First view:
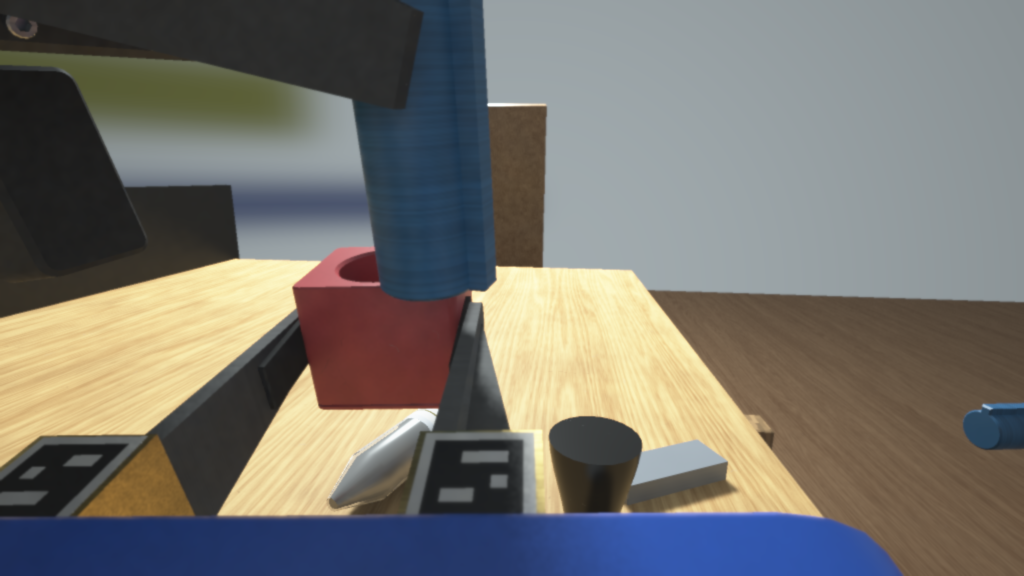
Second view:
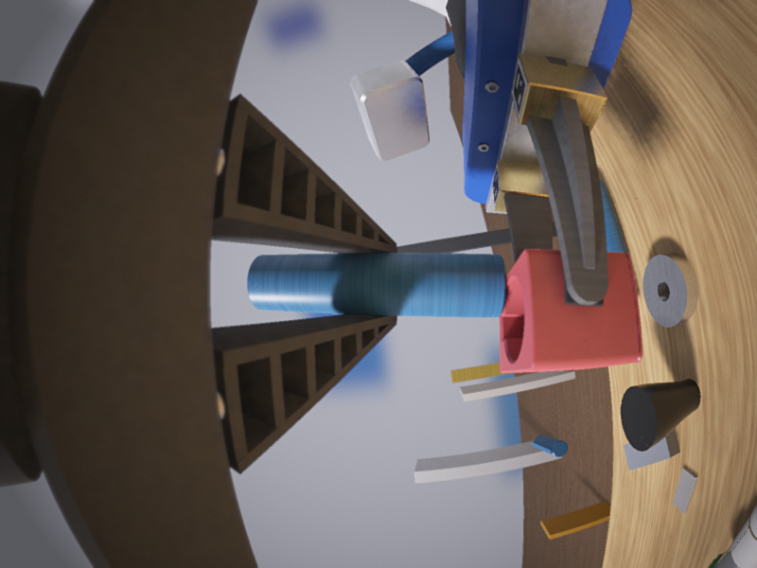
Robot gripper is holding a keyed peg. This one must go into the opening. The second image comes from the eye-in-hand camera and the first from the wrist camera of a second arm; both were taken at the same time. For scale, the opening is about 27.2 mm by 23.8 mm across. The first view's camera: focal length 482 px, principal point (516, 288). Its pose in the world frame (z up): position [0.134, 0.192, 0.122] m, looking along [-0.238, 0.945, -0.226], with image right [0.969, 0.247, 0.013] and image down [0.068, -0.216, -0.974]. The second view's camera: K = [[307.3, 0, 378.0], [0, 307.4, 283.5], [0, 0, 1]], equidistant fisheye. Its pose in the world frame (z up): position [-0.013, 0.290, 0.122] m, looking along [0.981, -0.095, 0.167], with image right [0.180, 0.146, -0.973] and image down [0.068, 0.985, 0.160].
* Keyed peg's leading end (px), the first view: (431, 283)
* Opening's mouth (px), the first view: (388, 263)
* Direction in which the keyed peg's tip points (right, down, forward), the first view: [0.03, 0.92, 0.39]
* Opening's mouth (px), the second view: (512, 319)
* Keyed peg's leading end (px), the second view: (500, 285)
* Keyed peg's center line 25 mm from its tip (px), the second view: (427, 284)
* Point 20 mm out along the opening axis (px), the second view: (444, 319)
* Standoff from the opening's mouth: 0.2 mm
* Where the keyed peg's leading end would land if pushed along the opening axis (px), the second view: (500, 285)
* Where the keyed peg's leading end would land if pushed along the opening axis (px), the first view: (431, 284)
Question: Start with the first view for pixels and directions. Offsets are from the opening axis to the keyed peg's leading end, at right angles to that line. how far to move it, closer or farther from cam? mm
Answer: farther, 17.0 mm
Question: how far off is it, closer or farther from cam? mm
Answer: closer, 17.0 mm
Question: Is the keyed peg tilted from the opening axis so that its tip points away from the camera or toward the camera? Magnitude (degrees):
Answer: 0°
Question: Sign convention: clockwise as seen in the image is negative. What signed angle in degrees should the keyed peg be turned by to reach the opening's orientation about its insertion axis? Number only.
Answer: 17
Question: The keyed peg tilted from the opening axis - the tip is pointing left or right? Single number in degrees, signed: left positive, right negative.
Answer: 0
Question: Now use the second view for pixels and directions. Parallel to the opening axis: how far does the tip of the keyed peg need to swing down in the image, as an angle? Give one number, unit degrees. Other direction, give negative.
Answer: 0
